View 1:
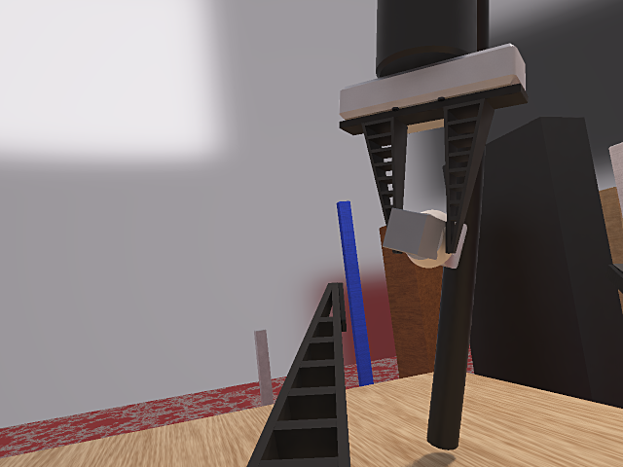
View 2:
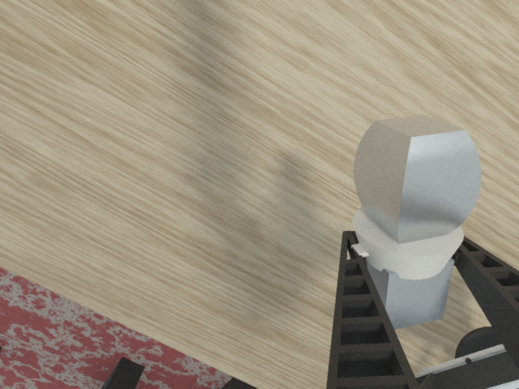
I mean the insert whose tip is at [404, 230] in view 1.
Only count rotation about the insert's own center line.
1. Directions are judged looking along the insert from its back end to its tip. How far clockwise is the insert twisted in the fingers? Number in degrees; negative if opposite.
-14
